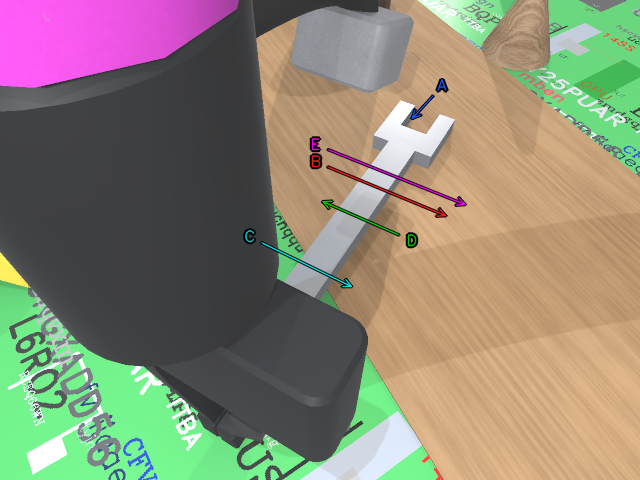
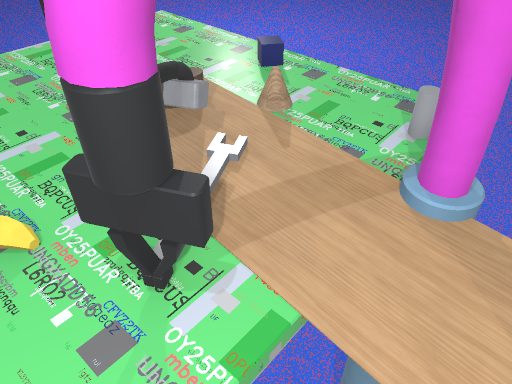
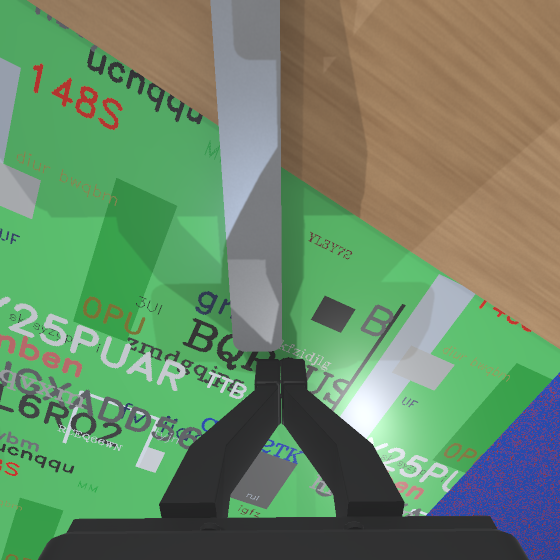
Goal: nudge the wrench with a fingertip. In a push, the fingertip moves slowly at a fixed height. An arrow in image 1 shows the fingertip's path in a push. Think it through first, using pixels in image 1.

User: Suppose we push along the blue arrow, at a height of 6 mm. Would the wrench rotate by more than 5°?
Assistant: Center of mass: (359, 209)
Path: (432, 96) to (412, 118)
Looking along the push, its line passes 16 mm right of the center of mass.
The fingertip meets that side 35° from head-on, so it slides along it, and the force ends up near the center of mass.
Answer: No
